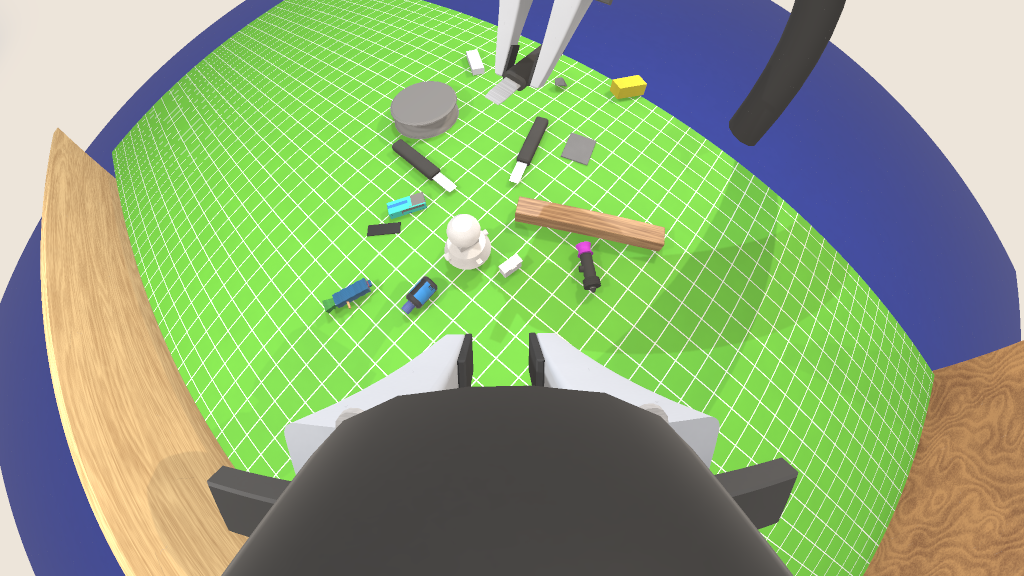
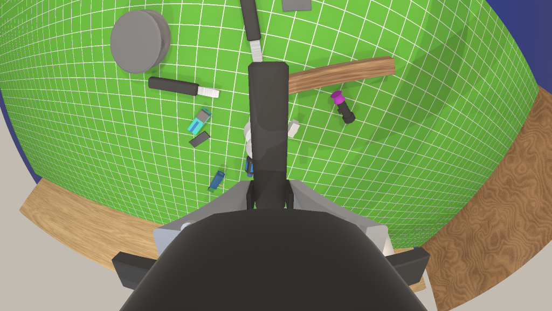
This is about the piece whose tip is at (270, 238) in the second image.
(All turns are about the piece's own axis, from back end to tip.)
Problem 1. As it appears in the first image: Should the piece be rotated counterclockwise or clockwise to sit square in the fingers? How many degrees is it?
14 degrees counterclockwise

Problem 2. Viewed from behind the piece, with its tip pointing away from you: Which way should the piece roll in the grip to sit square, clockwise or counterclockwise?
Clockwise

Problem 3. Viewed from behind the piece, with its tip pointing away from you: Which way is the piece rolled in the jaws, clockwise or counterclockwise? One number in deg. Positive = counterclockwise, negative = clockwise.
14
